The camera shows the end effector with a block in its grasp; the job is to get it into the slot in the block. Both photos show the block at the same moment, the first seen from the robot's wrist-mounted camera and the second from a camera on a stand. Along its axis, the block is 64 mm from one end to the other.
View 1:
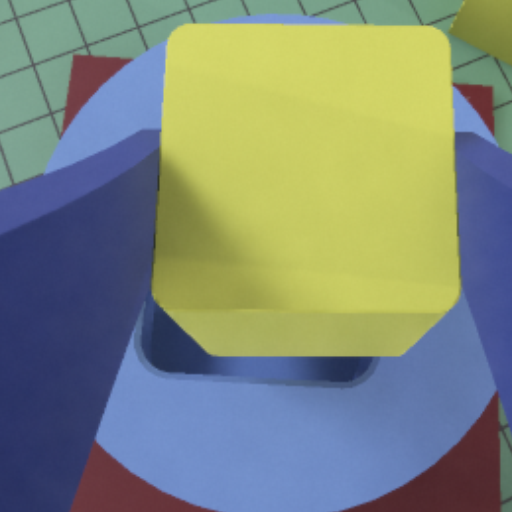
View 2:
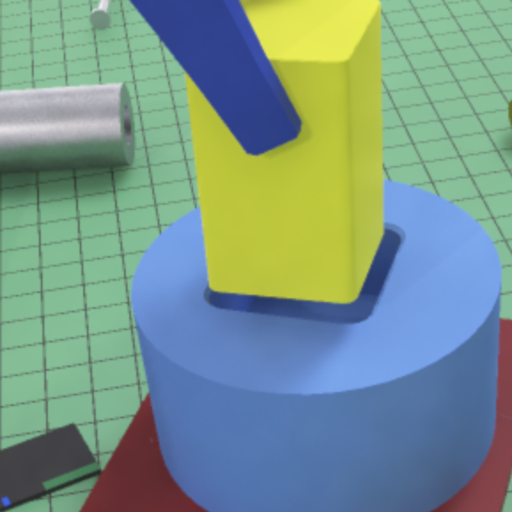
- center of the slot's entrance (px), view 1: (264, 257)
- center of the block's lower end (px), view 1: (306, 250)
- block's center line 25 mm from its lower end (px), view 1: (307, 222)
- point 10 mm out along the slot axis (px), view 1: (266, 248)
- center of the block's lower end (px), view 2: (298, 258)
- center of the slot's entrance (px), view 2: (306, 264)
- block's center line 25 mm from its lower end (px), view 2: (293, 174)
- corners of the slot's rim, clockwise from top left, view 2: (254, 211), (406, 227), (365, 324), (201, 303)
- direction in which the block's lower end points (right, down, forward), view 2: [0.07, 0.79, 0.61]
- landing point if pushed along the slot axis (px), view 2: (300, 281)
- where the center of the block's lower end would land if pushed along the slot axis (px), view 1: (304, 257)
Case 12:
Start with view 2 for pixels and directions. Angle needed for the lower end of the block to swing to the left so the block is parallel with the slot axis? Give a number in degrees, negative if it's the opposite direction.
-1
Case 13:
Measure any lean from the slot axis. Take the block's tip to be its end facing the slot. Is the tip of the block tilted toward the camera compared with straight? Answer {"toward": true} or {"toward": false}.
{"toward": true}
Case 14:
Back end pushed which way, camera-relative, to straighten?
Toward the camera.
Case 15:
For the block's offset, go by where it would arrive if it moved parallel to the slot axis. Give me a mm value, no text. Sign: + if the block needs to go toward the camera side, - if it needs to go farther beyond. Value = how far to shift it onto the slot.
-7.7
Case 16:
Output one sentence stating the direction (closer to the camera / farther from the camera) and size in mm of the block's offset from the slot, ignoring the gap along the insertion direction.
The block is 7.7 mm closer to the camera.
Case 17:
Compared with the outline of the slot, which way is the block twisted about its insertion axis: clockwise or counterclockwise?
It's twisted counterclockwise.
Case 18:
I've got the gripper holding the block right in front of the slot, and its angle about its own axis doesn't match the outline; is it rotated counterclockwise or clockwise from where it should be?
It's rotated 2° counterclockwise from where it should be.
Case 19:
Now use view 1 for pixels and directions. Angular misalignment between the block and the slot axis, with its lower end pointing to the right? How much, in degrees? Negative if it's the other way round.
4
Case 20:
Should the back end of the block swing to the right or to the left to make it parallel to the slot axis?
right
